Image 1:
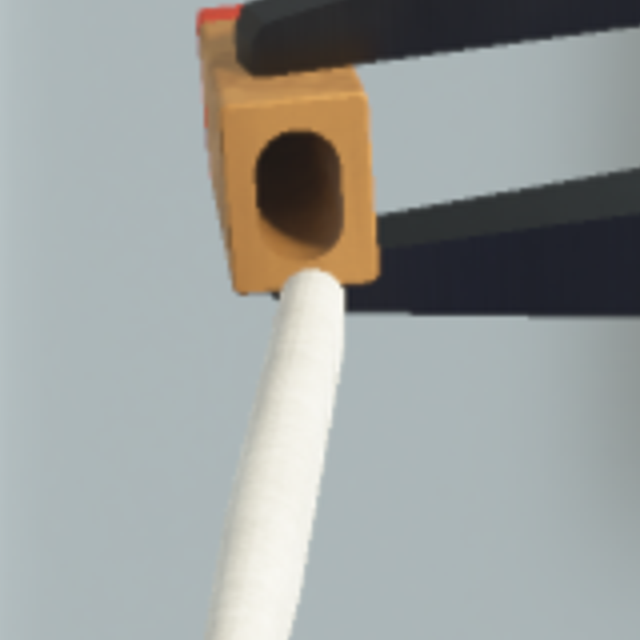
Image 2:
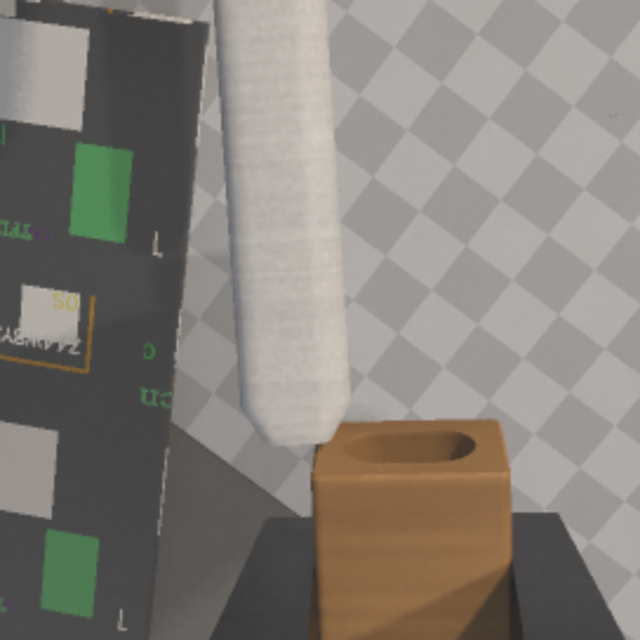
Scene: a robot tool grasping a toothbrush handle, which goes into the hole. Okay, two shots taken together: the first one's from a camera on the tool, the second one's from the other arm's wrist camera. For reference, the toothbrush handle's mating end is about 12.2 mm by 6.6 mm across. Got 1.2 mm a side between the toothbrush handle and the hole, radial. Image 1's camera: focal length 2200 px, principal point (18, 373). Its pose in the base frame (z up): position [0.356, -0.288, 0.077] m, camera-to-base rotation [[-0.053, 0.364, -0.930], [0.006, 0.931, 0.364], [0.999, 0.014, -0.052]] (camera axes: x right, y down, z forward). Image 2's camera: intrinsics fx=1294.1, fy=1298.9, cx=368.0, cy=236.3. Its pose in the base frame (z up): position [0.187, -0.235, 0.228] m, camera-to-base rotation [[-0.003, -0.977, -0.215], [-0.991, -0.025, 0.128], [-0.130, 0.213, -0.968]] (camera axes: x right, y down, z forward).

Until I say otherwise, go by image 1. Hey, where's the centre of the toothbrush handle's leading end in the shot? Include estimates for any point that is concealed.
(315, 308)

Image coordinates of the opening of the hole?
(299, 196)

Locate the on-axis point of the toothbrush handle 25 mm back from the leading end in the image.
(292, 413)

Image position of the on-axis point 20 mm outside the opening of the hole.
(319, 261)

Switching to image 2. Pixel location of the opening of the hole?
(409, 445)

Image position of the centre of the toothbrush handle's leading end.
(298, 440)

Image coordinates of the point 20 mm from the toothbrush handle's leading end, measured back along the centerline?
(286, 258)

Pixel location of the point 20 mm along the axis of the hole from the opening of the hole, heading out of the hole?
(405, 270)

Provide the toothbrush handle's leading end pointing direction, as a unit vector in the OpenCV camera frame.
[0.06, 1.00, 0.05]

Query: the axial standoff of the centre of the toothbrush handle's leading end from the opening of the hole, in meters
0.0012

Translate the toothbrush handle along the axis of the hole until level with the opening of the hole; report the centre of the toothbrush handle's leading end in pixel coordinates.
(298, 450)

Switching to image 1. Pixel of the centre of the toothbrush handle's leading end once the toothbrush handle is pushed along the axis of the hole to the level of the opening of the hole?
(313, 304)

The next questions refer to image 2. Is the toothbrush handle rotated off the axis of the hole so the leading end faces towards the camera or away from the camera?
Towards

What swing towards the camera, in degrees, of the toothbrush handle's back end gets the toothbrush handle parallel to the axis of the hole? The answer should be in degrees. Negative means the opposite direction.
11

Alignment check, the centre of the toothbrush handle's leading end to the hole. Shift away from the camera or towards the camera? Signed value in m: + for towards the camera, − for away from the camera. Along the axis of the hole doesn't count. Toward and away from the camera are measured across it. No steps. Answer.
-0.0001

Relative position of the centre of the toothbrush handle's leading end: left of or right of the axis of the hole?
Left

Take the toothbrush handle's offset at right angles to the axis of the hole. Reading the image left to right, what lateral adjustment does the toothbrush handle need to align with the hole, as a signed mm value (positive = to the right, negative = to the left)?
+12.2 mm

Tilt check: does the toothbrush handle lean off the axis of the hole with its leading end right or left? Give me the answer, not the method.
Right

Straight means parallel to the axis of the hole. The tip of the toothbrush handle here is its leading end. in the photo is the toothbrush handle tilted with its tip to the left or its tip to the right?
right
